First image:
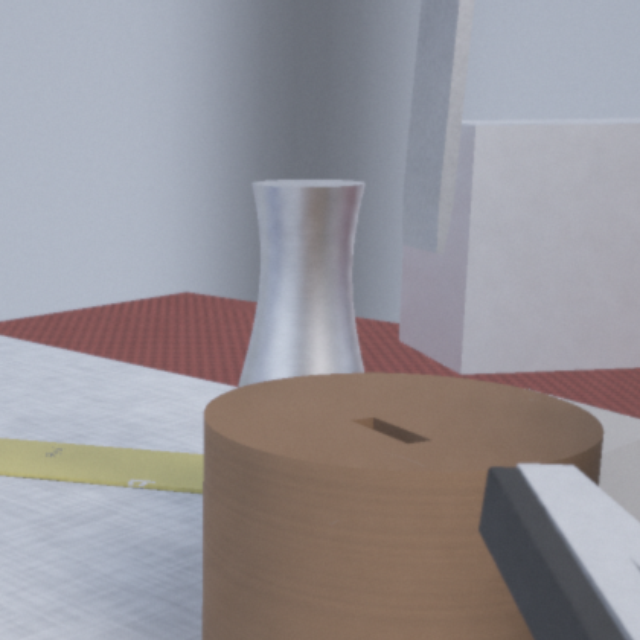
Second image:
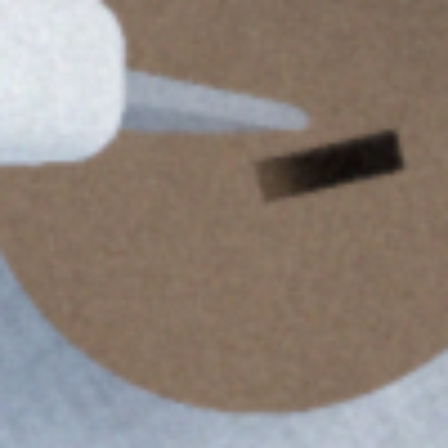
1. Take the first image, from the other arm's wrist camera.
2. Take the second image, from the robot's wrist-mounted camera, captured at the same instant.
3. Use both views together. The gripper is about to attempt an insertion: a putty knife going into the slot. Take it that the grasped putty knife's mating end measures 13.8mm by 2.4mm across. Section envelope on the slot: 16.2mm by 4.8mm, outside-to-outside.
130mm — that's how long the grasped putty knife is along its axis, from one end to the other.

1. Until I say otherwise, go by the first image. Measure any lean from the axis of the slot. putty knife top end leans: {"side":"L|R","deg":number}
{"side":"R","deg":3}

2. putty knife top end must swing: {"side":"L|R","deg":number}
{"side":"L","deg":3}

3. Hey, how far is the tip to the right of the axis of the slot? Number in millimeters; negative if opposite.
3.7

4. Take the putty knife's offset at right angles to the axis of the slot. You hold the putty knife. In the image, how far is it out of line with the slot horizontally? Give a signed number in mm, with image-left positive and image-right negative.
-3.7 mm

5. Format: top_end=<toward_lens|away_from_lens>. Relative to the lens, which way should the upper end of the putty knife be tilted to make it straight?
top_end=toward_lens

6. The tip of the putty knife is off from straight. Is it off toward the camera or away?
toward

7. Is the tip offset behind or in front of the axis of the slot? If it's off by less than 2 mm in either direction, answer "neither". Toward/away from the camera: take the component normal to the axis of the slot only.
Behind

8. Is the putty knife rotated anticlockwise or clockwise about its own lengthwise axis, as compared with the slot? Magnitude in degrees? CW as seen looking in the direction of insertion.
13° clockwise

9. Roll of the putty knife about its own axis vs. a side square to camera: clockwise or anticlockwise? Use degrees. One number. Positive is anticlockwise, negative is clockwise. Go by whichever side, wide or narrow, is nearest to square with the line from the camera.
25
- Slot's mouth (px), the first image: (390, 430)
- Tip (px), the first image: (422, 248)
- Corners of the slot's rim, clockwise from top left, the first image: (349, 420), (373, 417), (433, 440), (408, 443)
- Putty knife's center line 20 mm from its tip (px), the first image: (435, 121)
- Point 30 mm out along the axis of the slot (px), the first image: (398, 247)
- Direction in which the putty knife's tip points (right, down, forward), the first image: [-0.04, 0.97, 0.23]
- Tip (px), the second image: (242, 123)
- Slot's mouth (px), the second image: (328, 166)
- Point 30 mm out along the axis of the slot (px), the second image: (267, 175)
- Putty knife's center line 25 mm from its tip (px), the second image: (175, 111)
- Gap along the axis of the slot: 29.3 mm
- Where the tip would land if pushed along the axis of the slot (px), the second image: (304, 119)
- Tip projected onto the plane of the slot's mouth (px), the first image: (413, 424)

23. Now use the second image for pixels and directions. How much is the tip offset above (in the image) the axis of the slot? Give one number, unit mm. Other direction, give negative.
5.2
